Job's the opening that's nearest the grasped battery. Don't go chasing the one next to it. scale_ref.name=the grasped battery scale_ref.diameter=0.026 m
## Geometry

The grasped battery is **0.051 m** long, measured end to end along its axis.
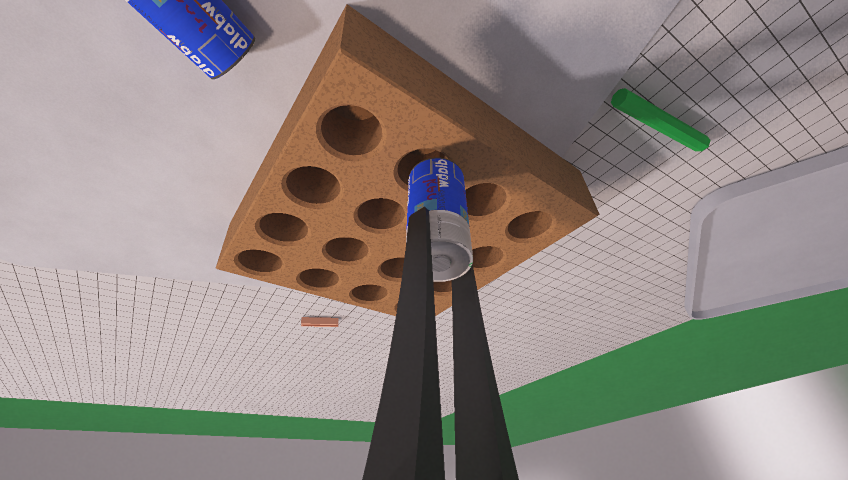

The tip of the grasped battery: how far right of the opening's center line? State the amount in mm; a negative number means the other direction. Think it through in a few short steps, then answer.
Tip at (436, 179), opening at (424, 172)
Gap along the axis ≈ 9.6 mm
Pushed straight in, it lands at (434, 166)
Its miss has a component of 10.7 px right
Scale that way ≈ 2.04 px/mm
Offset = 10.7 / 2.04 = 5.2 mm
Final answer: 5.2

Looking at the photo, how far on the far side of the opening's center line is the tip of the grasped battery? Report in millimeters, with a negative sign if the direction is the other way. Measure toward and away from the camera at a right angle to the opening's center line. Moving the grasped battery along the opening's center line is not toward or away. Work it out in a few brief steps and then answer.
Tip at (436, 179), opening at (424, 172)
Gap along the axis ≈ 9.6 mm
Pushed straight in, it lands at (434, 166)
Its miss has a component of 5.4 px toward the camera
Scale that way ≈ 1.52 px/mm
Offset = 5.4 / 1.52 = 3.6 mm
Final answer: -3.6

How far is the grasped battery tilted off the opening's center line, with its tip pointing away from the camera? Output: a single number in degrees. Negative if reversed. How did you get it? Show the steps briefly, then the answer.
If it were straight, the grasped battery would be seen about 44° from end-on
It's seen about 38° from end-on
Its tail end leans 44 - 38 = 6° toward the camera, so its tip points away from the camera
Final answer: 6

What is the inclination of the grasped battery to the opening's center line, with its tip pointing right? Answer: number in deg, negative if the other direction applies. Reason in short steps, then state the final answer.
Tip at (436, 179)
50 mm back along its center line: (439, 262)
If it were straight, that would be at (446, 269)
The difference has a component of 6.7 px left
At about 2.58 px/mm, that's 6.7 / 2.58 = 2.6 mm
Its tail end leans asin(2.6 / 50) = 3° that way, so its tip points right
Final answer: 3
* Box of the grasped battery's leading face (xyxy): [408, 156, 463, 200]
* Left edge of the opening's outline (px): (397, 175)
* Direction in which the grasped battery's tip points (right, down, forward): [0.00, -0.74, 0.68]
